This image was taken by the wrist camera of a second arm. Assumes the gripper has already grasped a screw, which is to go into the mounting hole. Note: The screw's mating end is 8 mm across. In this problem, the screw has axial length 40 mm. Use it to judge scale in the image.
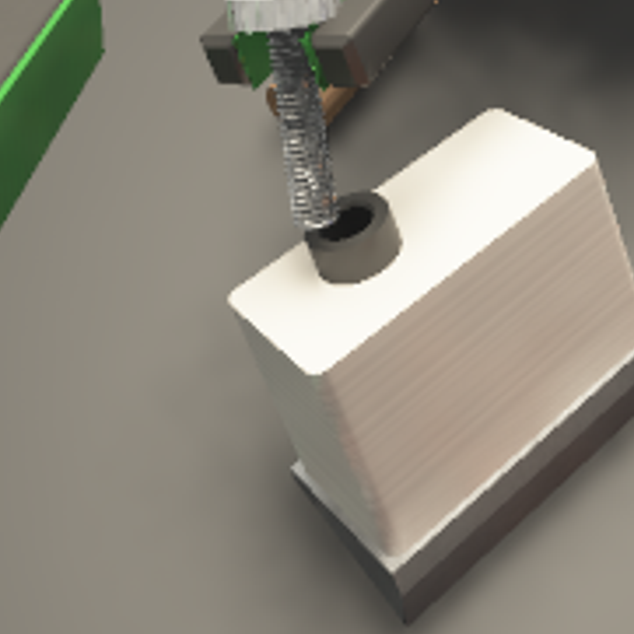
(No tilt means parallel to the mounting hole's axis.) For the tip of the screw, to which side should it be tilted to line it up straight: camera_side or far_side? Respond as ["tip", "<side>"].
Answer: ["tip", "far_side"]

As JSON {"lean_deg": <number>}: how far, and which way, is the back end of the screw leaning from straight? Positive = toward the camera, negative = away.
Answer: {"lean_deg": -13}

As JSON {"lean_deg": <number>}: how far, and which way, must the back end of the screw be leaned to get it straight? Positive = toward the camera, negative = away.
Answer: {"lean_deg": 13}

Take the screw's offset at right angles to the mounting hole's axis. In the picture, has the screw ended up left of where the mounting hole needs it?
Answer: Yes

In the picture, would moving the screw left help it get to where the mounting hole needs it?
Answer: No

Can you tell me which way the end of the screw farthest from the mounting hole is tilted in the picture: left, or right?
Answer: Right

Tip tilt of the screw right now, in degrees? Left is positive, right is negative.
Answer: +13°

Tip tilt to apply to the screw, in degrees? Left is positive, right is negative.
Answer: -13°
